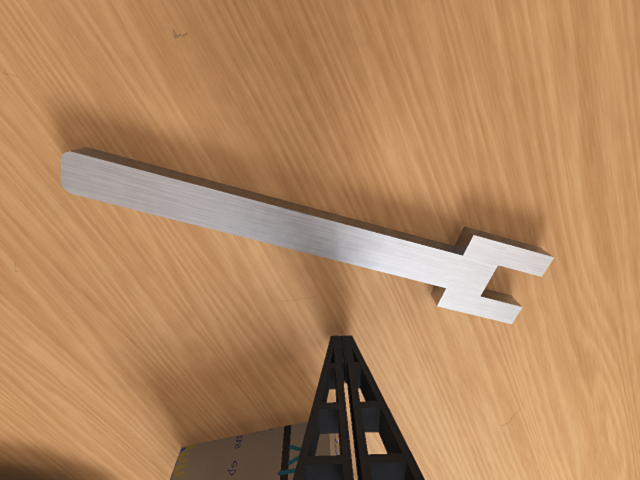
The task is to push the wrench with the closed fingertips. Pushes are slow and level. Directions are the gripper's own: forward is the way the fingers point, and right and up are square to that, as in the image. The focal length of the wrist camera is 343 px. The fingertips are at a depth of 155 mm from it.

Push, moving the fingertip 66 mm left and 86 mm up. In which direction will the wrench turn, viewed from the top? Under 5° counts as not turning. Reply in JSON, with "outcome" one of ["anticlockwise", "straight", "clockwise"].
{"outcome": "clockwise"}
